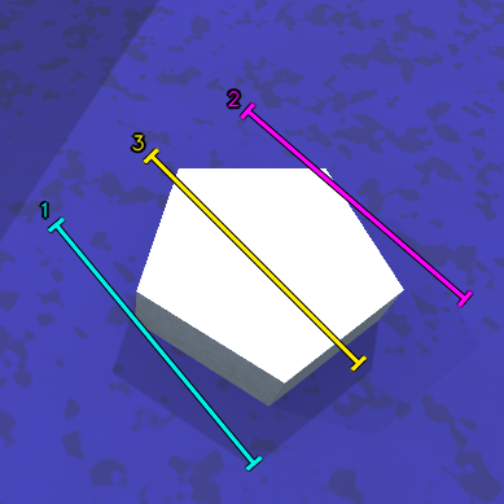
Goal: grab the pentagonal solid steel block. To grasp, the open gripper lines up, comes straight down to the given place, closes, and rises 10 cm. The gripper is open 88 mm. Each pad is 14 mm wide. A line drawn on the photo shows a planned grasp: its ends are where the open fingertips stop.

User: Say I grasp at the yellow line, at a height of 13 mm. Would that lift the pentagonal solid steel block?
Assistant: Yes.
